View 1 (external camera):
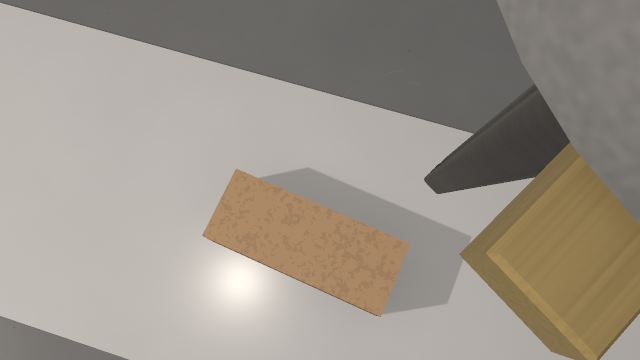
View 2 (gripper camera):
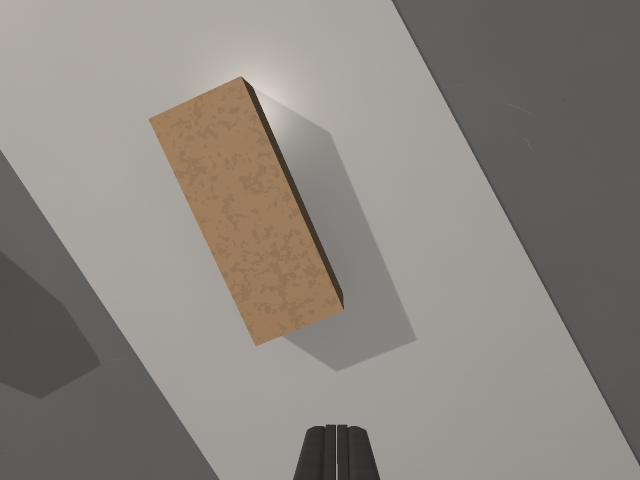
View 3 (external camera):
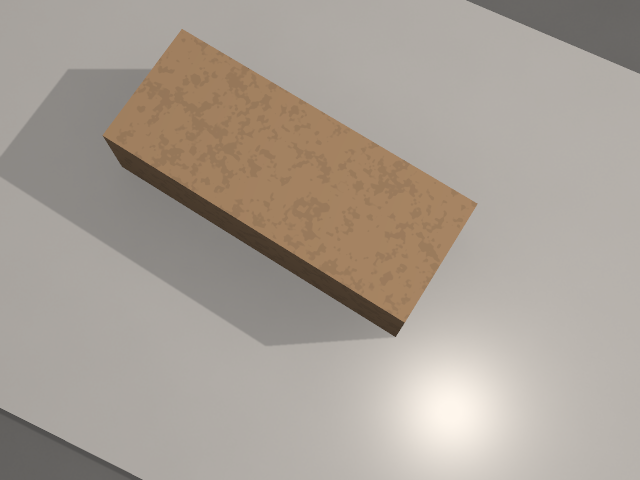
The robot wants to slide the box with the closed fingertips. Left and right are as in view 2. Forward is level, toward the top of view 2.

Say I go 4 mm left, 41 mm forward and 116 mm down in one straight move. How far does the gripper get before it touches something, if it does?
All the way
